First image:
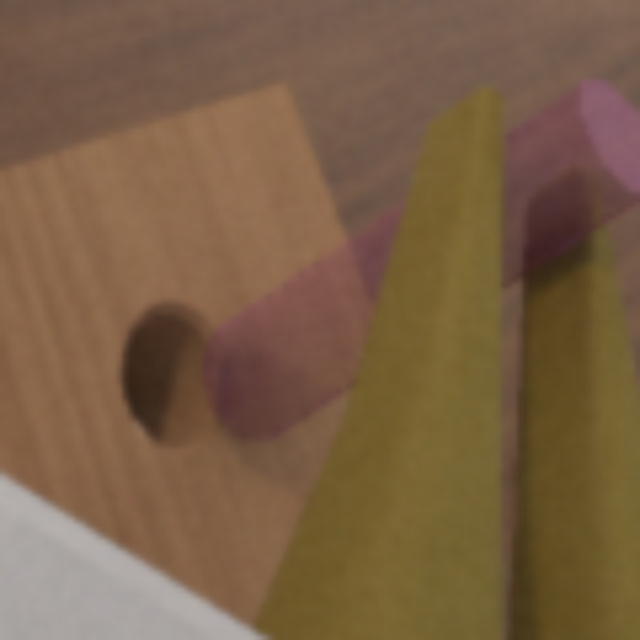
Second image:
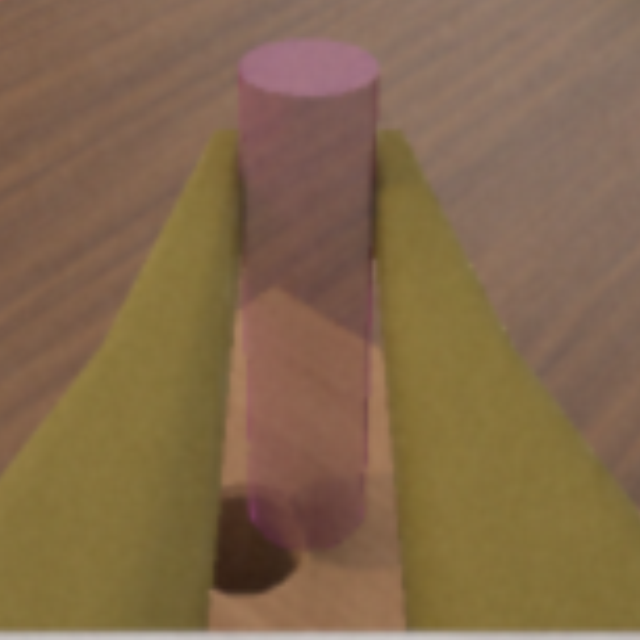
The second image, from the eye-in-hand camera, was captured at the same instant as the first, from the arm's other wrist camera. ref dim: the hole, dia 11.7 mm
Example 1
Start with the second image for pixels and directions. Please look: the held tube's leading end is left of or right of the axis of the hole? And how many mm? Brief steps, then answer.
Tip at (307, 512), hole at (243, 538)
Gap along the axis ≈ 1.7 mm
Pushed straight in, it lands at (307, 524)
Its miss has a component of 63.6 px right
Scale that way ≈ 10.38 px/mm
Offset = 63.6 / 10.38 = 6.1 mm
So: Right, 6.1 mm

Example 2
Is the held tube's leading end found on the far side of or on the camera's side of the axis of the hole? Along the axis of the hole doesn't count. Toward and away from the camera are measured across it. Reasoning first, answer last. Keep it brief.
The second image: tip at (307, 512), hole at (243, 538)
The first image: tip at (241, 385), hole at (177, 376)
Let g be the gap along the axis, d the offset away from the second image's camera, and s the offset to the right in the second image
s ≈ 6.1 mm
In the second image it looks 2.1 mm out along the axis: 0.62 g + 0.78 d - 0.03 s = 2.1
In the first image it looks 3.4 mm across the axis (down is positive): -0.68 d + 0.73 s = 3.4
Solving: g = 1.7 mm, d = 1.5 mm
So: Far side

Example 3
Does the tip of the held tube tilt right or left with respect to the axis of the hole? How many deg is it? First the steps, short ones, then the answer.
Tip at (307, 512)
30 mm back along its center line: (308, 247)
If it were straight, that would be at (311, 274)
The difference has a component of 2.0 px left
At about 11.86 px/mm, that's 2.0 / 11.86 = 0.2 mm
Its rear end leans asin(0.2 / 30) = 0° that way
So: 0°

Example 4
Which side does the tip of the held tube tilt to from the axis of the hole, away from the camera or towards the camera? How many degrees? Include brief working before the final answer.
If it were straight, the held tube would be seen about 39° from end-on
It's seen about 47° from end-on
Its rear end leans 47 - 39 = 8° away from the camera, so its tip points towards the camera
So: Towards, 8°

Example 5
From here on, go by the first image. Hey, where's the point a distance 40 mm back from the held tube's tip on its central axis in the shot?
(561, 174)

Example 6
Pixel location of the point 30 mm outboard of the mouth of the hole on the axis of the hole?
(412, 254)

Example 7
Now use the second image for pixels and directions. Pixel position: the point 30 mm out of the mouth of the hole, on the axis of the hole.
(237, 302)

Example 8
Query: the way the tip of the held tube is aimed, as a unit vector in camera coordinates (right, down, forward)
[0.00, 0.89, 0.46]

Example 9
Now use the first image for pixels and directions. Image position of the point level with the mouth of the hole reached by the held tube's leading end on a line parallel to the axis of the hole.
(228, 391)

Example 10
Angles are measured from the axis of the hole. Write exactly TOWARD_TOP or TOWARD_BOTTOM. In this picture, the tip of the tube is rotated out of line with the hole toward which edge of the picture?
TOWARD_BOTTOM

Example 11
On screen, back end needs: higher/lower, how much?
Lower, 5°
